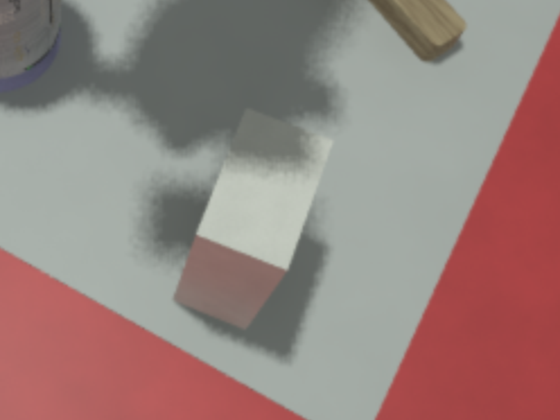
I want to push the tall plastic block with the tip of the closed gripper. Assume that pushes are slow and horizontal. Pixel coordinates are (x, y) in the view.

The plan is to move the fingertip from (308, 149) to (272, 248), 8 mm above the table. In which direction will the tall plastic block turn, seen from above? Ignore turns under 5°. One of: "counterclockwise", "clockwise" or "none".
clockwise
